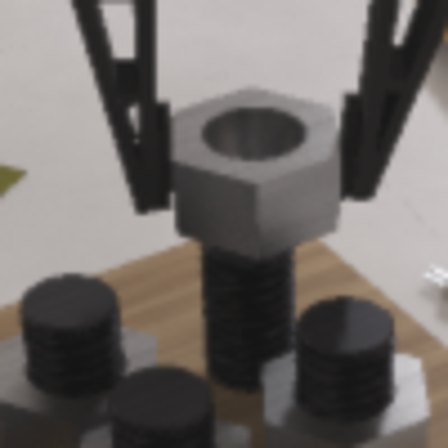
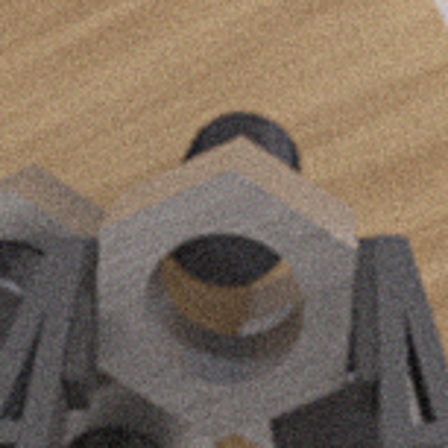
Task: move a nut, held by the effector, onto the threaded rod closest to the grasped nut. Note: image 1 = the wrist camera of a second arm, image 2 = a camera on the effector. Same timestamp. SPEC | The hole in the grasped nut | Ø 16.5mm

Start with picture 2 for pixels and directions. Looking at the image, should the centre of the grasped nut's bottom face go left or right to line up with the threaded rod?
Left
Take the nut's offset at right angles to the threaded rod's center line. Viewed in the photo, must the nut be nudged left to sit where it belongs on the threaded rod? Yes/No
Yes
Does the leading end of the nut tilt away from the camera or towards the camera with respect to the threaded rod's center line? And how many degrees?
0°
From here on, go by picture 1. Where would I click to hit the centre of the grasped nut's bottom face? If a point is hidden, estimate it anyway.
(256, 209)
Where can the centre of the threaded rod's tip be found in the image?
(247, 236)
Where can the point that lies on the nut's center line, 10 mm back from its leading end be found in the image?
(254, 153)
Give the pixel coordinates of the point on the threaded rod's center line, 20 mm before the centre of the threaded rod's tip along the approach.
(244, 127)
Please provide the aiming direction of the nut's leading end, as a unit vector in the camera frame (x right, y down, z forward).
[0.00, 0.72, 0.69]
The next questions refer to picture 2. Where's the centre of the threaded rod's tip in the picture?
(226, 226)
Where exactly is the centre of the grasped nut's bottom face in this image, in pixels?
(233, 265)
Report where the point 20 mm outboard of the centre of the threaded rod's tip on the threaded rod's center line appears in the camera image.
(209, 285)
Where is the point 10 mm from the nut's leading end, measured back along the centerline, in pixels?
(226, 297)
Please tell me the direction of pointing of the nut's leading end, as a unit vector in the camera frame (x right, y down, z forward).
[0.01, -0.32, 0.95]
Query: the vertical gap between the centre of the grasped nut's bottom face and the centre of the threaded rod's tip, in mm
6.7 mm
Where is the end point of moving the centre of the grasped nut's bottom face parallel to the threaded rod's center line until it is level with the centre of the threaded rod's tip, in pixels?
(238, 246)
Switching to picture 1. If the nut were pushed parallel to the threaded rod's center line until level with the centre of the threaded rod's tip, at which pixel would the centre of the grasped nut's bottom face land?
(257, 244)
